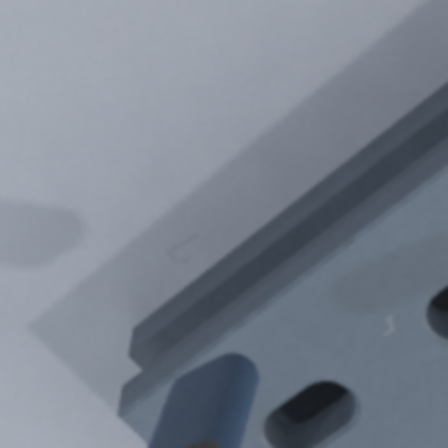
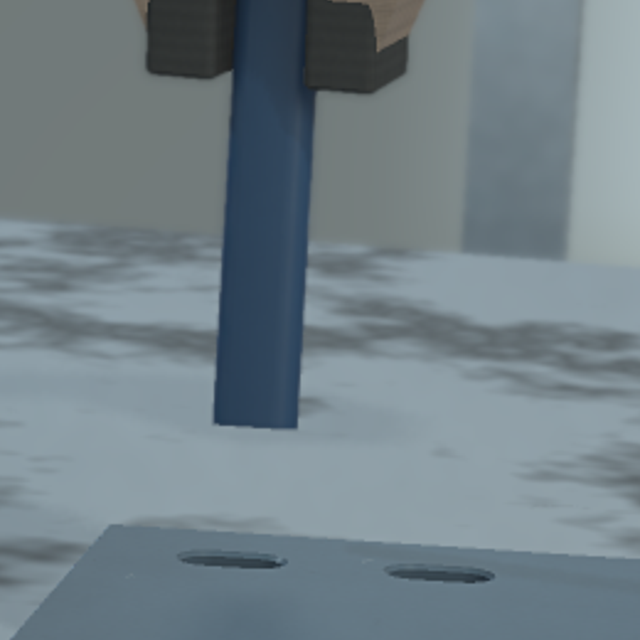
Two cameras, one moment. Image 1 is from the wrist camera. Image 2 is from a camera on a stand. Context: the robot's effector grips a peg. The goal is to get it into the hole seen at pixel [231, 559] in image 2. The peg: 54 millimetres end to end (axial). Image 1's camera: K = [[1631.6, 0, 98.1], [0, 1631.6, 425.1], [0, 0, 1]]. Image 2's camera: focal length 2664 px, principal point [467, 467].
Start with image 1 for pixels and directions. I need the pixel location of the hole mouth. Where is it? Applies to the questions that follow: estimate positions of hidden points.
[309, 420]

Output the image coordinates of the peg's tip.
[214, 386]

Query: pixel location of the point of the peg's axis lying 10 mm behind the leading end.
[198, 431]

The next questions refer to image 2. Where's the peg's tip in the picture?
[255, 426]

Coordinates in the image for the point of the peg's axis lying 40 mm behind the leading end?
[275, 57]

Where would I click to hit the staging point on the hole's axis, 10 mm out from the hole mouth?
[235, 465]

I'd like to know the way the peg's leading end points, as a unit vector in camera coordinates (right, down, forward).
[-0.06, 1.00, 0.05]

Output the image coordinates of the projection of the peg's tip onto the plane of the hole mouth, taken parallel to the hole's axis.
[250, 530]

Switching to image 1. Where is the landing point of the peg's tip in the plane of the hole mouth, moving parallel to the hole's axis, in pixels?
[219, 328]

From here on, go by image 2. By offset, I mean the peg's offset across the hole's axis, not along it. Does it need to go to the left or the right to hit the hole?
left

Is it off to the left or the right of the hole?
right

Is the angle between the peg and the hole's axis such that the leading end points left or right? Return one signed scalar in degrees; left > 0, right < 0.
+1

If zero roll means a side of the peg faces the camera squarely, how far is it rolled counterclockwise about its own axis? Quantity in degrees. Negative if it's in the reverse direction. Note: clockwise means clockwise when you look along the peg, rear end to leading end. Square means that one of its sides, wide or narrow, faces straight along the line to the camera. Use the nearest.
-16

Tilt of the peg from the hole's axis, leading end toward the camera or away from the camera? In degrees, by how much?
toward, 8 degrees

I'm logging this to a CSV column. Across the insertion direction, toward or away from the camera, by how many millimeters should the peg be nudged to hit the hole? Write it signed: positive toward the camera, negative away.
14

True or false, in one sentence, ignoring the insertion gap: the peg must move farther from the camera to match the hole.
False, it must not move farther from the camera.

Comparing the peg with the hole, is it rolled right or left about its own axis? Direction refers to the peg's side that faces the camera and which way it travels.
left

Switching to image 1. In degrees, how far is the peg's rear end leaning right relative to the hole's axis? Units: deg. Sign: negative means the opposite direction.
-5

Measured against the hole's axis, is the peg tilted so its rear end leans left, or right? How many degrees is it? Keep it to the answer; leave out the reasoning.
left, 5 degrees
